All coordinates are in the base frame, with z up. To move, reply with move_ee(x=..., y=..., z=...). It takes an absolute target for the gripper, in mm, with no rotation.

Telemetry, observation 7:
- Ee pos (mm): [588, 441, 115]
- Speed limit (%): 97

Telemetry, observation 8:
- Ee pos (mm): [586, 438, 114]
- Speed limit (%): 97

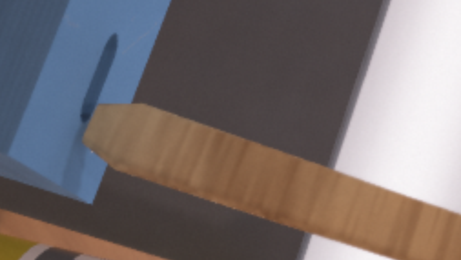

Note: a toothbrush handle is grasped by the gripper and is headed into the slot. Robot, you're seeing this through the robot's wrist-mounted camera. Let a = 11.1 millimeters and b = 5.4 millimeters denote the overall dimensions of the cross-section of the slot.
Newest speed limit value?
97%
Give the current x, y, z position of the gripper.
[586, 438, 114]
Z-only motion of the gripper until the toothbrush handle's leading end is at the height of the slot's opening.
move_ee(x=586, y=438, z=113)
